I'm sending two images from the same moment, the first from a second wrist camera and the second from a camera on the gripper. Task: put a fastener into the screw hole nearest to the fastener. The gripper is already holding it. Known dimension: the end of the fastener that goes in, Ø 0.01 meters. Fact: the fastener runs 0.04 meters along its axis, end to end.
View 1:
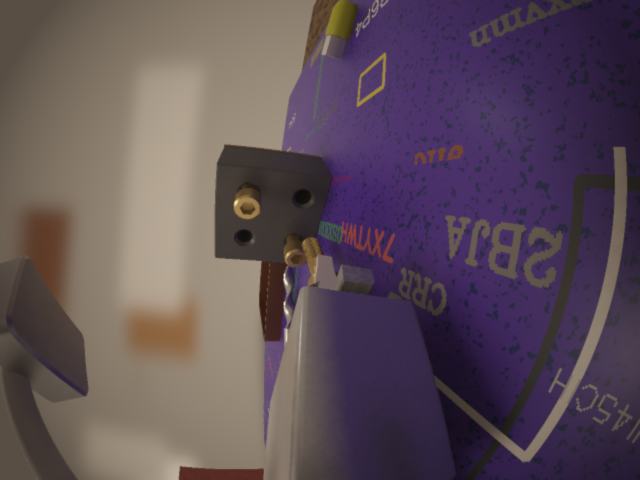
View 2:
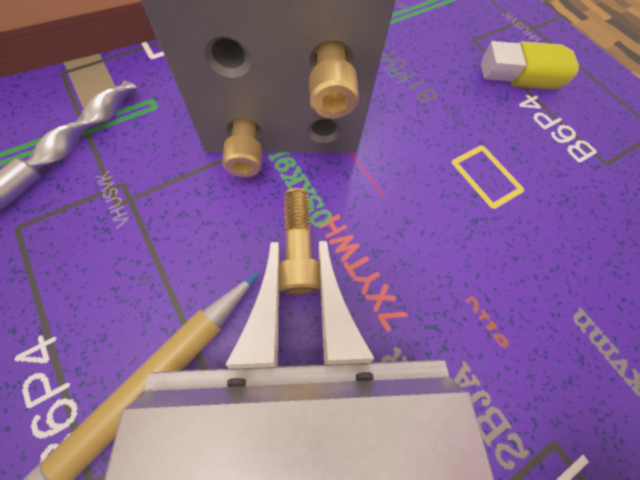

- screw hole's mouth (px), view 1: (303, 198)
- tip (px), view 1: (310, 243)
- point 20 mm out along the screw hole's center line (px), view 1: (308, 215)
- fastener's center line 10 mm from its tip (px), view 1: (314, 254)
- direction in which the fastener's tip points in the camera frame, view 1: [-0.24, -0.59, 0.77]
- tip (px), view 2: (296, 193)
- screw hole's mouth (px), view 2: (324, 131)
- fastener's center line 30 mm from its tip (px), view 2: (299, 265)
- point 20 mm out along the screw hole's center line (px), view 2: (326, 169)
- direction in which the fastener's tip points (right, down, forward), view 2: [-0.06, -0.94, 0.35]
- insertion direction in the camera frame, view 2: [-0.04, -0.92, 0.39]
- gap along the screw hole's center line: 29.9 mm
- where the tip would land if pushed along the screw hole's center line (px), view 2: (295, 135)
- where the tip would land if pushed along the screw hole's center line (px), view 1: (303, 215)
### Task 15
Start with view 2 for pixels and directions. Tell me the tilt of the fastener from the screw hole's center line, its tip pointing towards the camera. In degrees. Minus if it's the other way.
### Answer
+2.6
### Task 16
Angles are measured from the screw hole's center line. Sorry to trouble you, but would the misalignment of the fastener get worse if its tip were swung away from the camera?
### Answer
No
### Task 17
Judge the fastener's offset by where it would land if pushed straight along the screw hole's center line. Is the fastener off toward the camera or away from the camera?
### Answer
away from the camera
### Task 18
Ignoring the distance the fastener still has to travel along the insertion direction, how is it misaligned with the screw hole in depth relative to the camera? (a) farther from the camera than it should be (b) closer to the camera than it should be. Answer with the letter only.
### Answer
a
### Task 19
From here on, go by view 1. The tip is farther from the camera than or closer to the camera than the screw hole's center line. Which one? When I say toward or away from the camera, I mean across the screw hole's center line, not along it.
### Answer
farther
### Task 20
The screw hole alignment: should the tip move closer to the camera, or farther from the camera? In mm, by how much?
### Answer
closer, 12.5 mm
